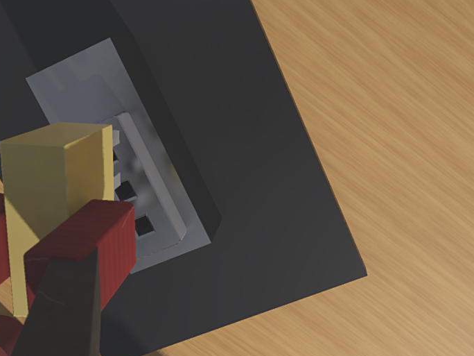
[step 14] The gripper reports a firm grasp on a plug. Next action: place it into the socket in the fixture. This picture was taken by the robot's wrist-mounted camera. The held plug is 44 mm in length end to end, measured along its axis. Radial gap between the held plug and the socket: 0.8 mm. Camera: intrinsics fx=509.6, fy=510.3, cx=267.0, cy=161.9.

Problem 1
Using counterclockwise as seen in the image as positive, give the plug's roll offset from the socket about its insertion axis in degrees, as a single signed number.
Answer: -26
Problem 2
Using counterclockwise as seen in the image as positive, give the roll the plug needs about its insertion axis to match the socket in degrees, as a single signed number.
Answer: 26
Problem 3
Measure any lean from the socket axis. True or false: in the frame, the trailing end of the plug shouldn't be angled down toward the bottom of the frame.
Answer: False
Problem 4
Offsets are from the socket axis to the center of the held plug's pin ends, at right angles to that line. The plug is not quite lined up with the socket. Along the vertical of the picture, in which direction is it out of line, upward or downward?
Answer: Upward
